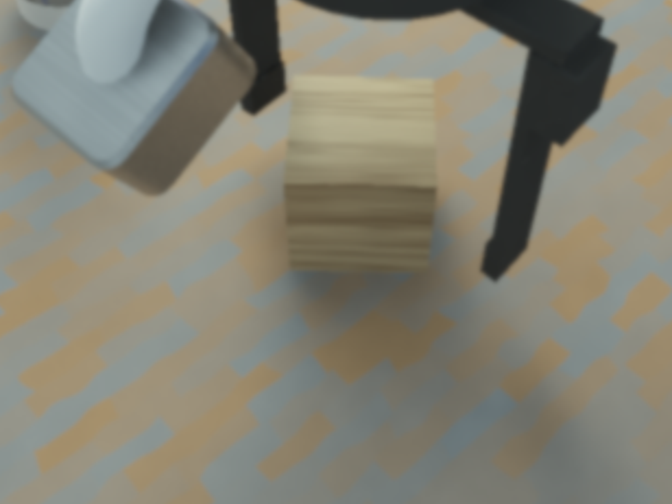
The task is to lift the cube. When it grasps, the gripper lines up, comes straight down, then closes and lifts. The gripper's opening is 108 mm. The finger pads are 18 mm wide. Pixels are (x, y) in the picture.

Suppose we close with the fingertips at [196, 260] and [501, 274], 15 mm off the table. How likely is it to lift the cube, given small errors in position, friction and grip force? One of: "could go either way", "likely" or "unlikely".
unlikely
